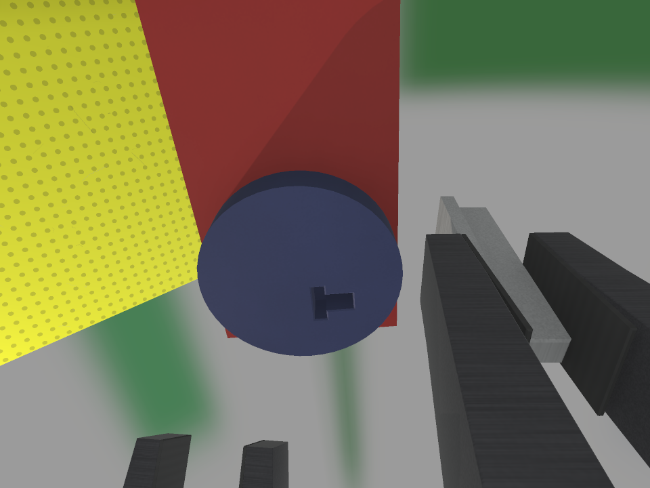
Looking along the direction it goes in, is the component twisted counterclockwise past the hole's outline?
No.
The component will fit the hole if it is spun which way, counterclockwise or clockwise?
counterclockwise
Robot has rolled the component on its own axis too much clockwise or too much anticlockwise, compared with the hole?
clockwise
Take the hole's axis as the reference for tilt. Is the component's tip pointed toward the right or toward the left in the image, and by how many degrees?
Toward the right, 4°
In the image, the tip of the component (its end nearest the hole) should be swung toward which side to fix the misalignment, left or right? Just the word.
left
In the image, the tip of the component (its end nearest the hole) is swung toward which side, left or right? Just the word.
right
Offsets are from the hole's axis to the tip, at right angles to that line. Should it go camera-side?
No.
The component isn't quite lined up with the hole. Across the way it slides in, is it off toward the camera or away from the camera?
toward
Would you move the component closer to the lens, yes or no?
No
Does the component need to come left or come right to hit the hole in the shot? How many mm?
Left, 52.6 mm
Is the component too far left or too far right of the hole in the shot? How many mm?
Right, 52.6 mm
